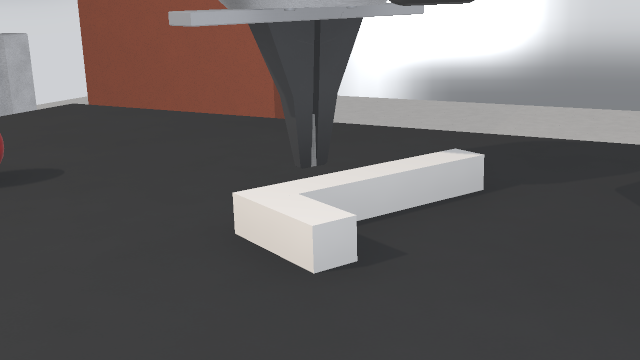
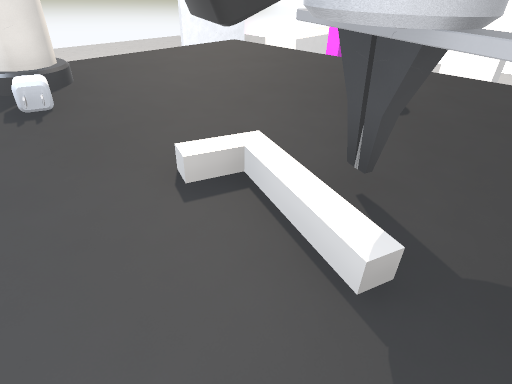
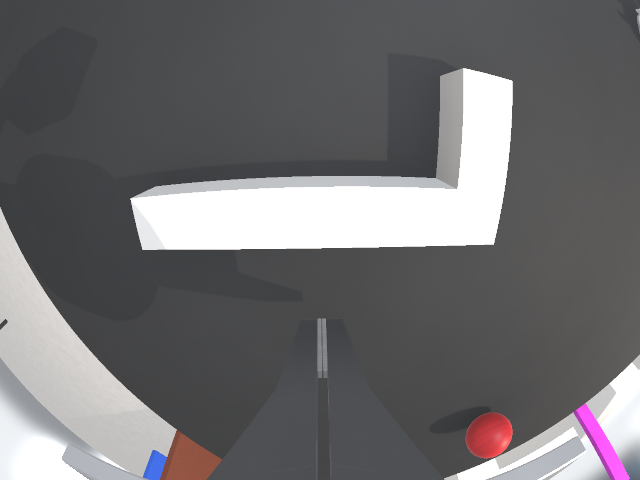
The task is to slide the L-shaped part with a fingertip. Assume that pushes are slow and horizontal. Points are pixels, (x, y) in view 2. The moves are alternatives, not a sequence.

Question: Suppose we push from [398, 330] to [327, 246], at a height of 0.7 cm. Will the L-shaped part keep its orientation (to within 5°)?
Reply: Yes.

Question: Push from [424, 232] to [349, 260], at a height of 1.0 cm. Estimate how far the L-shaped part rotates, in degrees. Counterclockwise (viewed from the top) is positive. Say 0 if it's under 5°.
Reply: -13

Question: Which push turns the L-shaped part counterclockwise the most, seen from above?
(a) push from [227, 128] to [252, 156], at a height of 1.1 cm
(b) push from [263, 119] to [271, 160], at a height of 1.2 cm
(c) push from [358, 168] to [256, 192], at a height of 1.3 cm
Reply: (b)

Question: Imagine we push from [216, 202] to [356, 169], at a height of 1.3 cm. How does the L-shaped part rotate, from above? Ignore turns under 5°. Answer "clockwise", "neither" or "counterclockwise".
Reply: counterclockwise

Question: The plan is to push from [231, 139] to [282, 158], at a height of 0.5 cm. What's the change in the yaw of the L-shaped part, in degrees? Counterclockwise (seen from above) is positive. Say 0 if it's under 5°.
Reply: -15

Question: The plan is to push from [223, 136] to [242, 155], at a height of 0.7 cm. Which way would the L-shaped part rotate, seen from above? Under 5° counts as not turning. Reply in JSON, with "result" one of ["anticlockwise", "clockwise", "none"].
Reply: {"result": "none"}

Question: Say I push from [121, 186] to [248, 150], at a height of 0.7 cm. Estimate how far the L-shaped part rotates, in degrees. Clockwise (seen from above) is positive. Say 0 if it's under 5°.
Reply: 31

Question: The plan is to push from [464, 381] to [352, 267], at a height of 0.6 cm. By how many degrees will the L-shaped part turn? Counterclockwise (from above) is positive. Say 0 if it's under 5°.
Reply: 0

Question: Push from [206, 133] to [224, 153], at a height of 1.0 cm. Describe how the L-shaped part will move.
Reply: It slides along with almost no turn.

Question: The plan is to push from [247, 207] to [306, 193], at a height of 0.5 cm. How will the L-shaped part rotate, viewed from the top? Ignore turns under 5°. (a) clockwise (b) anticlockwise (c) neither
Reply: b
